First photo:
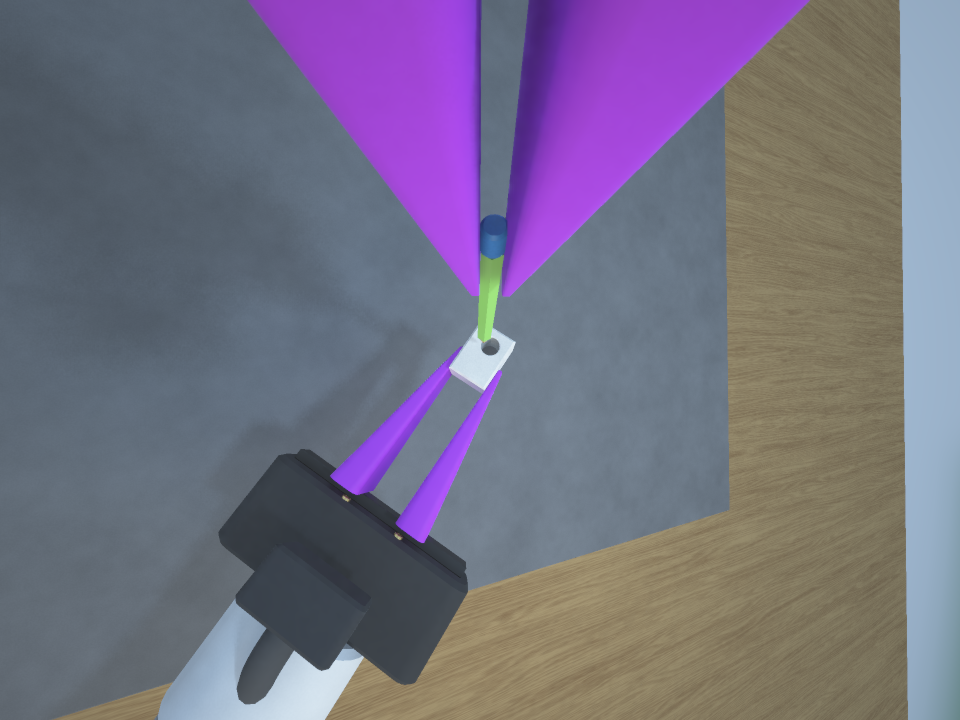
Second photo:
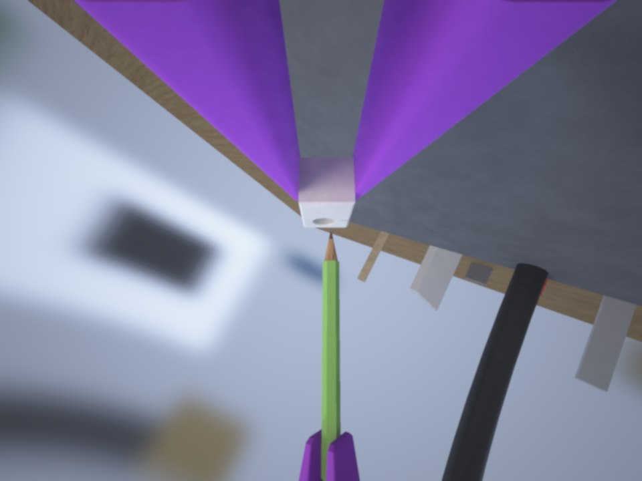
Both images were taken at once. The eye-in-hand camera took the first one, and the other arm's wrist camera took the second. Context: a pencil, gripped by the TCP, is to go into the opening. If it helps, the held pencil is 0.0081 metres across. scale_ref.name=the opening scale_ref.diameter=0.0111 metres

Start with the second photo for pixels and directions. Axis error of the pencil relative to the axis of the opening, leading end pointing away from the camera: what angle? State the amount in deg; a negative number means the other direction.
-1
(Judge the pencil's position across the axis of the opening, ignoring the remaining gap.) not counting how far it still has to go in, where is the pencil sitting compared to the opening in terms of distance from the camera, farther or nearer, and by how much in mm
nearer, 1.5 mm
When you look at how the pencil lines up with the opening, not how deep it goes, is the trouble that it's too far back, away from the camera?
No
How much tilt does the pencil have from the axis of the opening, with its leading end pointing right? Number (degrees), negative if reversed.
1
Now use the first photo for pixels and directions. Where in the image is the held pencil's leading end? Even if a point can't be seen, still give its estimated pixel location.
(483, 342)
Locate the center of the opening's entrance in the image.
(490, 346)
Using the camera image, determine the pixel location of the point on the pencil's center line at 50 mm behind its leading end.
(486, 311)
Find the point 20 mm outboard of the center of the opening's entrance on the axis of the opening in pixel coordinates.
(491, 336)
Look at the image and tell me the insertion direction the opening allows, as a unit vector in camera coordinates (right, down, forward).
[0.00, 0.21, 0.98]
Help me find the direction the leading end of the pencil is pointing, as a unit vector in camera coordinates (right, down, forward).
[-0.02, 0.22, 0.97]
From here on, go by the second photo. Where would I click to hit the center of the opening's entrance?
(323, 222)
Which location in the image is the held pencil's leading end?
(331, 232)
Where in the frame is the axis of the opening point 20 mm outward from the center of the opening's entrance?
(323, 259)
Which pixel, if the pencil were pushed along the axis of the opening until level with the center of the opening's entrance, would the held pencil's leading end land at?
(330, 221)
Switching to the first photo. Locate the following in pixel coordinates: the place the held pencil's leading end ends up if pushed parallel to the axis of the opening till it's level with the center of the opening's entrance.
(483, 344)
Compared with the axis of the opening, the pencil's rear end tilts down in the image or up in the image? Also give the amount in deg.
up, 1 degree
